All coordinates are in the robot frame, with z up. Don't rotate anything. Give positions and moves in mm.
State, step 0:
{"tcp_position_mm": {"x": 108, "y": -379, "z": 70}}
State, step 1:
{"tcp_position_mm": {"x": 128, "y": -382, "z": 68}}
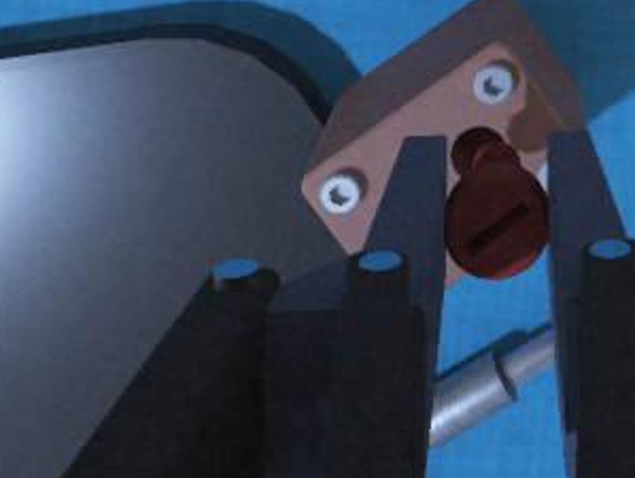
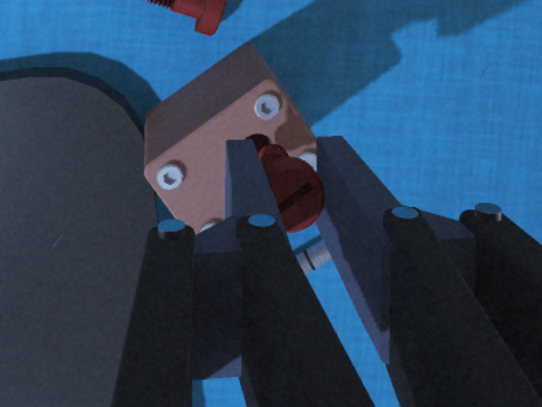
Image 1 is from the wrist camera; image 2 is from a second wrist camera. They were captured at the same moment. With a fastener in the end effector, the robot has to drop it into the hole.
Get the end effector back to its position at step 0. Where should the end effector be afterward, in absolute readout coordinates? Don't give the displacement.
{"x": 108, "y": -379, "z": 70}
